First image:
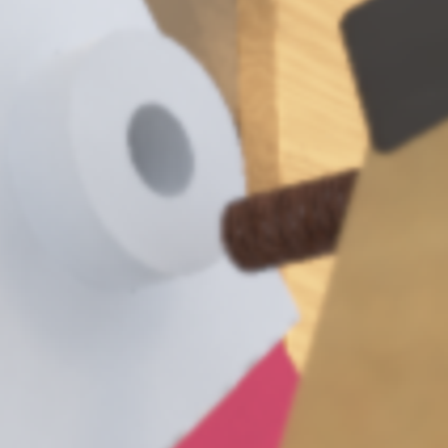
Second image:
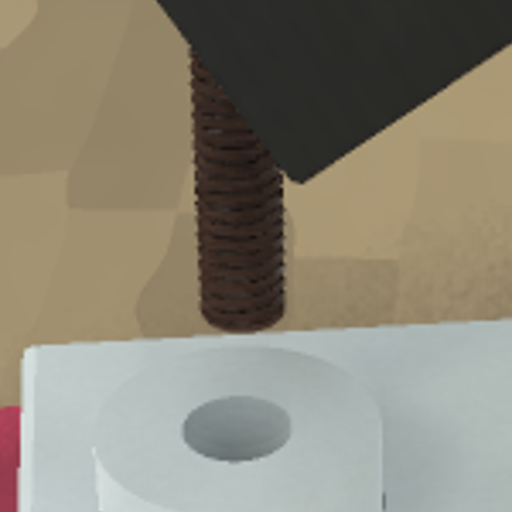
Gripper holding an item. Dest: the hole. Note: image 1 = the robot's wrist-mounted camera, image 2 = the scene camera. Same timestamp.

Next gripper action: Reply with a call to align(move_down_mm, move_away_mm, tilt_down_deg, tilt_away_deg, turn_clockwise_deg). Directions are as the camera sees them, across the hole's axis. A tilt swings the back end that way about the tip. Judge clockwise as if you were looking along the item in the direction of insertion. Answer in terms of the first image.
align(-8.0, -1.2, -2, 1, 0)
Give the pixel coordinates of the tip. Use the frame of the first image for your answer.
(242, 236)
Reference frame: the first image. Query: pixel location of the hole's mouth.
(161, 150)
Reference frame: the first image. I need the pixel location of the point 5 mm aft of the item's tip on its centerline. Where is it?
(295, 223)
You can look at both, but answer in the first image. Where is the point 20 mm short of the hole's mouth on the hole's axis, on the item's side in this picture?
(377, 76)
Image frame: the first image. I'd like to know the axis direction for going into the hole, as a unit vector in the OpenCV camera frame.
[-0.74, 0.26, 0.62]
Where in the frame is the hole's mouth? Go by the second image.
(237, 428)
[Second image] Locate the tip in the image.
(243, 312)
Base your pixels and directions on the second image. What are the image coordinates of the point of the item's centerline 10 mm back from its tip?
(239, 184)
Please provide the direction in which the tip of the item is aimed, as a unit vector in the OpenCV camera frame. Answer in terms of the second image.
[0.02, 0.80, 0.60]
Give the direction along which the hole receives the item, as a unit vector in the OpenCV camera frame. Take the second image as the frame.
[0.04, 0.78, 0.62]
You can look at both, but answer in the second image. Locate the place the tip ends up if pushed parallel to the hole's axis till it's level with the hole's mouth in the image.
(245, 358)
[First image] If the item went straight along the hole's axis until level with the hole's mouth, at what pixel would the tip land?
(202, 248)
